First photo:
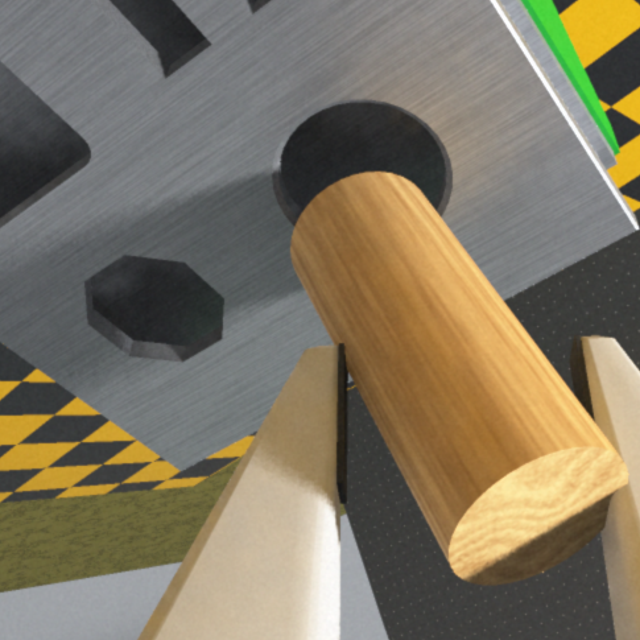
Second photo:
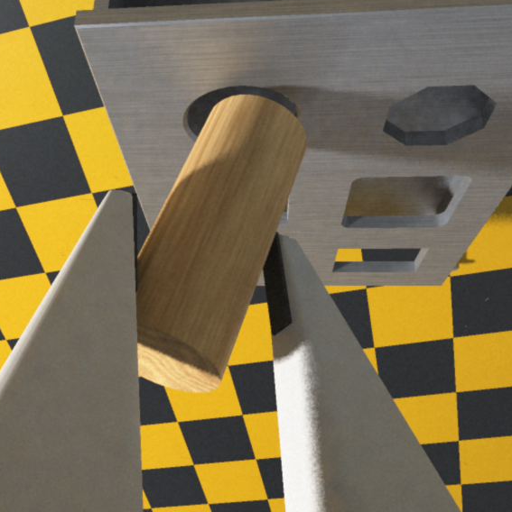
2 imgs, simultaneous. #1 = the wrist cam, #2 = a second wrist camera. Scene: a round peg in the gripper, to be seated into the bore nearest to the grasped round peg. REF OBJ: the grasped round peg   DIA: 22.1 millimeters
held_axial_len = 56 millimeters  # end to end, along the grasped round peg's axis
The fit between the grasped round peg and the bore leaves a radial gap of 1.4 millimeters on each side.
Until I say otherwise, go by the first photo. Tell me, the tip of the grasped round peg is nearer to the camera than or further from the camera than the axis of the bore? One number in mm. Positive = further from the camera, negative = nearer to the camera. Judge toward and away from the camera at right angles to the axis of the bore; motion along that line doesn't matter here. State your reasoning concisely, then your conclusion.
The first photo: tip at (362, 238), bore at (363, 182)
The second photo: tip at (256, 135), bore at (241, 123)
Let g be the gap along the axis, d the offset away from the first photo's camera, and s the offset to the right in the first photo
s ≈ 0.1 mm
In the first photo it looks 8.1 mm out along the axis: 0.54 g + 0.84 d = 8.1
In the second photo it looks 2.6 mm out along the axis: 0.82 g - 0.47 d - 0.34 s = 2.6
Solving: g = 6.4 mm, d = 5.5 mm
=> 5.5

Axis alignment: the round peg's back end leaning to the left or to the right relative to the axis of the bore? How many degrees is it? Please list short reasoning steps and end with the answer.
Tip at (362, 238)
50 mm back along its center line: (516, 481)
If it were straight, that would be at (357, 508)
The difference has a component of 159.6 px to the right
At about 8.94 px/mm, that's 159.6 / 8.94 = 17.9 mm
Its back end leans asin(17.9 / 50) = 21° that way, so its tip points to the left
=> 21 deg right
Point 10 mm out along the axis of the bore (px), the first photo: (362, 221)
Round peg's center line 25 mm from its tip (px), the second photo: (218, 222)
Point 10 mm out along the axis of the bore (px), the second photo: (241, 161)
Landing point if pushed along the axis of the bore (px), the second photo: (256, 111)
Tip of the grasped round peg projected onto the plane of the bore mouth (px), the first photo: (362, 213)

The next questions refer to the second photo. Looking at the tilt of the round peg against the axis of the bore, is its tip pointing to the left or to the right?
Right

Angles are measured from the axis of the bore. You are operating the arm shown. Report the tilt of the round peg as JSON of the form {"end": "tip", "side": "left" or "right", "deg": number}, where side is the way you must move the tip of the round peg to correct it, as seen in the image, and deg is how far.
{"end": "tip", "side": "left", "deg": 17}
